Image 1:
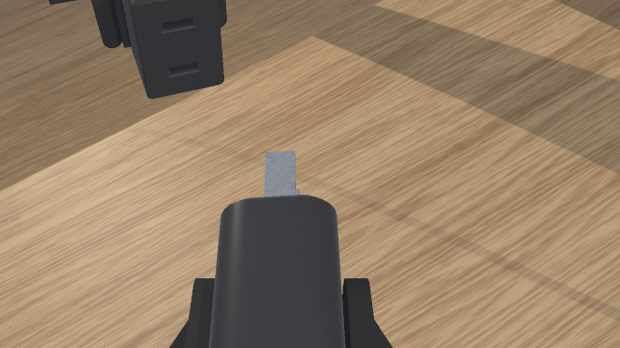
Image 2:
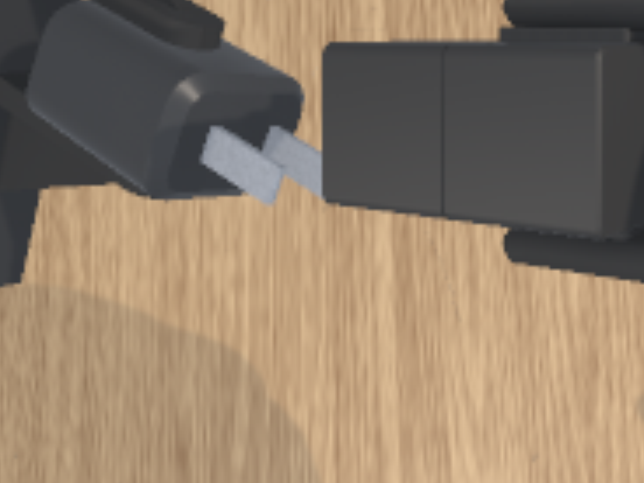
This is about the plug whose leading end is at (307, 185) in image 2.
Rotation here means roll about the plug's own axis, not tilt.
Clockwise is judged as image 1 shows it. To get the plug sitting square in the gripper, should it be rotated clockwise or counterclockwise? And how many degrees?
Clockwise, 6°

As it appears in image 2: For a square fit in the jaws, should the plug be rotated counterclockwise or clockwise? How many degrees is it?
Counterclockwise, 6°

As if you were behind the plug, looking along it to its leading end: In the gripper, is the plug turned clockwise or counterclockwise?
Counterclockwise

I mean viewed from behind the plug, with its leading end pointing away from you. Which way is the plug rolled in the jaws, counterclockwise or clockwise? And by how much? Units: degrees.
Counterclockwise, 6°
